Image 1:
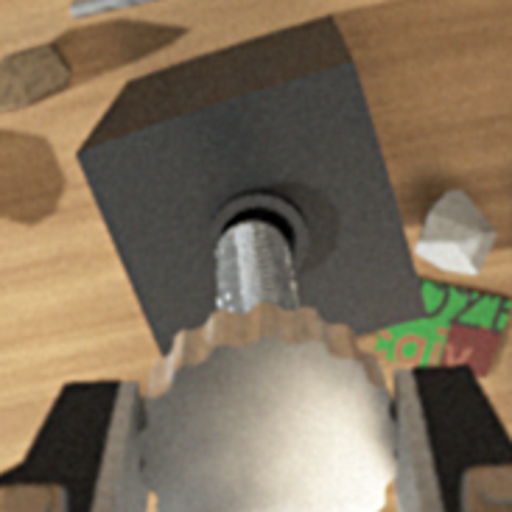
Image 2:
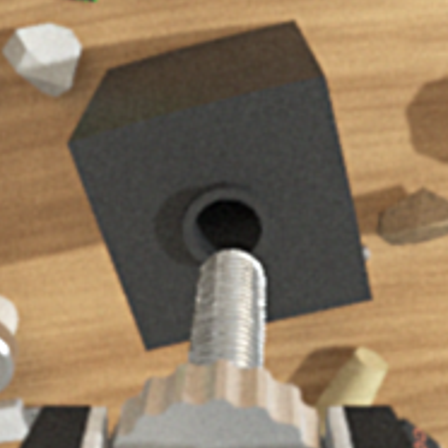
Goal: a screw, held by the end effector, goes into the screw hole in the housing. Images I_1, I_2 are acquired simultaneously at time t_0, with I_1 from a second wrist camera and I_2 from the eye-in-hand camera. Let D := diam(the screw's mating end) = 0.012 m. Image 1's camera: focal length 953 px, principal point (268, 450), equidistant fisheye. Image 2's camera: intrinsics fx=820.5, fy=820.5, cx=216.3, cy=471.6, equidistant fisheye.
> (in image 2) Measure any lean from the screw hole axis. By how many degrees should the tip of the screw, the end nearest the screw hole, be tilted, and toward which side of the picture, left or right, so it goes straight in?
3° to the left

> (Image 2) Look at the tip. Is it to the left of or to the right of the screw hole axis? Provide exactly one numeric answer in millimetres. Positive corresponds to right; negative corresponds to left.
0

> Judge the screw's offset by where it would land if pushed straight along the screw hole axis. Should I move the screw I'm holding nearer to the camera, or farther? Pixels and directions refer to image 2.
I should move it nearer.
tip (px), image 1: (252, 254)
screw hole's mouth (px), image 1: (258, 242)
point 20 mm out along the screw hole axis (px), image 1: (256, 287)
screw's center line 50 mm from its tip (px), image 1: (266, 416)
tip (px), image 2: (231, 278)
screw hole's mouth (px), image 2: (227, 229)
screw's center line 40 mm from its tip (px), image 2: (221, 405)
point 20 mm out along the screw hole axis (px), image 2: (228, 275)
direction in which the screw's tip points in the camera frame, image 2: [0.05, -0.65, 0.76]
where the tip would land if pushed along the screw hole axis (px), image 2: (230, 245)
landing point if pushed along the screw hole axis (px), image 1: (254, 224)
